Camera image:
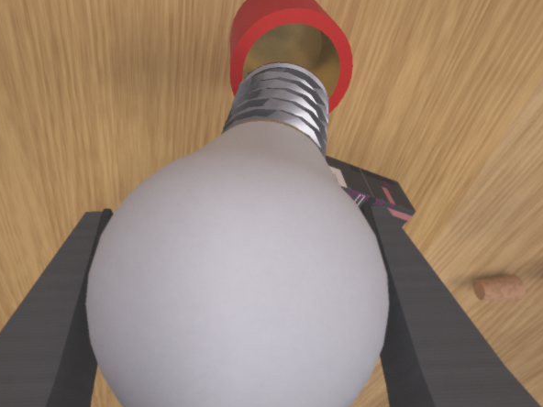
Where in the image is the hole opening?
(291, 75)
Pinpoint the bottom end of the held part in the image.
(283, 102)
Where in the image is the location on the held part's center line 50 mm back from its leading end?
(246, 257)
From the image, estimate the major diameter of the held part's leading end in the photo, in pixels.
86 px
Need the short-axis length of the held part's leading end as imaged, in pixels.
72 px
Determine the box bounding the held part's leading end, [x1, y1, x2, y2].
[241, 63, 326, 136]
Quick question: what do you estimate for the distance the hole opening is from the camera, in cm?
10.6 cm
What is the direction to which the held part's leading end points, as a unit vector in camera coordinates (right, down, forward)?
[0.19, -0.73, 0.66]
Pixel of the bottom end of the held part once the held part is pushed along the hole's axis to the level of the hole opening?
(280, 94)
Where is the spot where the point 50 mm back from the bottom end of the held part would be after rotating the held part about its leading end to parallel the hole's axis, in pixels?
(315, 229)
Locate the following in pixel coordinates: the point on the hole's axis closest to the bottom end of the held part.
(293, 82)
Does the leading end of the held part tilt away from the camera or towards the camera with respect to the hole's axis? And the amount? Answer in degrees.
Towards, 5°
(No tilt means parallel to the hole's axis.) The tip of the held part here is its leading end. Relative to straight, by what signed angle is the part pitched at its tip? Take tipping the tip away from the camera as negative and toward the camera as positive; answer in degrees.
+5°
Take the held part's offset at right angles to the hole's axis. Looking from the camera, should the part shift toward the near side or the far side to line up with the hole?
Near side
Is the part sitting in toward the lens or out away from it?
out
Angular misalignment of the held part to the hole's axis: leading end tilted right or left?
Right
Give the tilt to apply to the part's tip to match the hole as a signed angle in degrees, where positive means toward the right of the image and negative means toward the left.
-16°
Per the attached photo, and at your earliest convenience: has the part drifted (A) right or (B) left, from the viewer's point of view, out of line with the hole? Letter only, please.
B
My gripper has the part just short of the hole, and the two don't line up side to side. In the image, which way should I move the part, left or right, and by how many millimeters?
Right, 4.3 mm
